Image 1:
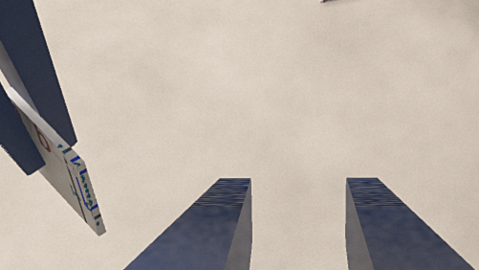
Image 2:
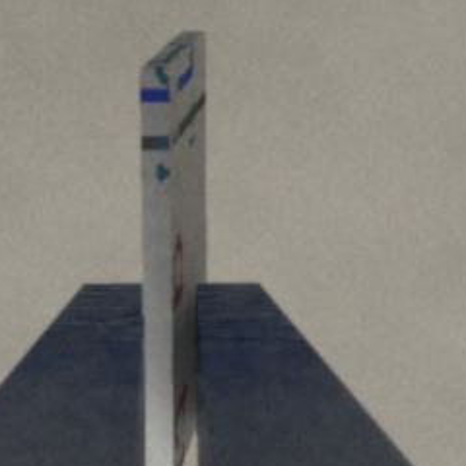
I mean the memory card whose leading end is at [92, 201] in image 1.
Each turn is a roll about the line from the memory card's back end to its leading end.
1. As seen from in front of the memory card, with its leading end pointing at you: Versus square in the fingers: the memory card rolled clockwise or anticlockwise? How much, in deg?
7.2° clockwise
